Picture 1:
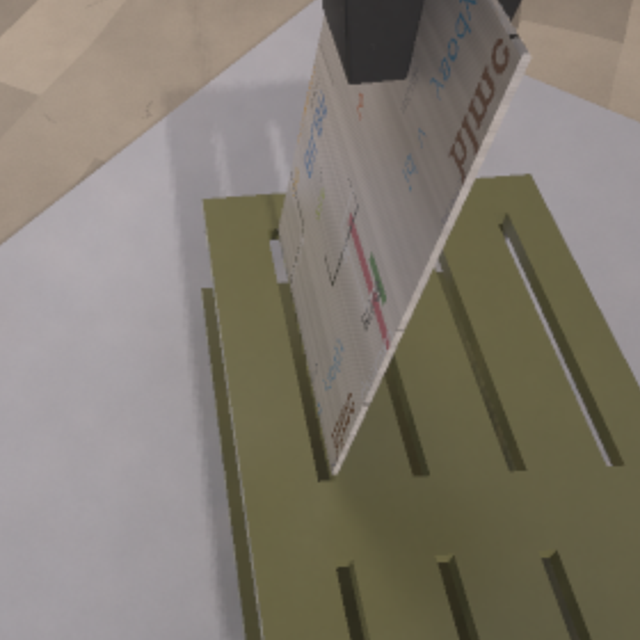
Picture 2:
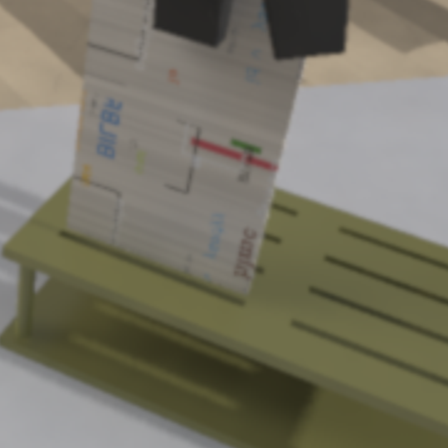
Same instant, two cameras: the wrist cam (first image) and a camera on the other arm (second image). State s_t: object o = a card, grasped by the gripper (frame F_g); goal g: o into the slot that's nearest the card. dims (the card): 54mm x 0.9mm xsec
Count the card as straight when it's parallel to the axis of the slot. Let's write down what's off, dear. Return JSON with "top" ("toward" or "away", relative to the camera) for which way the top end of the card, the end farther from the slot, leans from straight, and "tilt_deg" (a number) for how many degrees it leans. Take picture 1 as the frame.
{"top": "away", "tilt_deg": 2}
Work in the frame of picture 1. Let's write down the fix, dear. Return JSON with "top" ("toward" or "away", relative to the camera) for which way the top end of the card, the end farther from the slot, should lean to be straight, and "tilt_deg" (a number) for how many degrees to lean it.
{"top": "toward", "tilt_deg": 2}
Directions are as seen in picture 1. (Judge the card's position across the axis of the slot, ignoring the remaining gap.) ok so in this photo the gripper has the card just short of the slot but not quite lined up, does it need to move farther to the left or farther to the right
farther to the left
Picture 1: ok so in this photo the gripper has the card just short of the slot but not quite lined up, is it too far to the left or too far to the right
too far to the right
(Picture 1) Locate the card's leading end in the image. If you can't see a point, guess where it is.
x=304, y=337
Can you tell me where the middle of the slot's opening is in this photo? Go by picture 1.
x=297, y=340
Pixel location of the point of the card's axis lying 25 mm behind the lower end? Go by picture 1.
x=328, y=255
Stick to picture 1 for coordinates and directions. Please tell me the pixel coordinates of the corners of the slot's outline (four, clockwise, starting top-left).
x=266, y=229, x=280, y=228, x=335, y=480, x=318, y=481
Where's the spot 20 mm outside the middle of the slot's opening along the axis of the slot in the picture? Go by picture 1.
x=308, y=278
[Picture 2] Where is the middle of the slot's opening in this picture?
x=149, y=267
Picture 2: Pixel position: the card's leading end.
x=154, y=260
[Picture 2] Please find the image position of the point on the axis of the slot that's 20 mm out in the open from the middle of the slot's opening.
x=158, y=208
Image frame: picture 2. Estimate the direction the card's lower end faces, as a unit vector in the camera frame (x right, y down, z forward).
[-0.11, 0.82, 0.56]
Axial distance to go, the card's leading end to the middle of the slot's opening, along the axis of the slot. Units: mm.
2.2 mm
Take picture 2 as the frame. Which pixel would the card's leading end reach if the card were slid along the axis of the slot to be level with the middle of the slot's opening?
x=153, y=266
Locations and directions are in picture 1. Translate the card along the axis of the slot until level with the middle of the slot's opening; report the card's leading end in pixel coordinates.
x=302, y=344
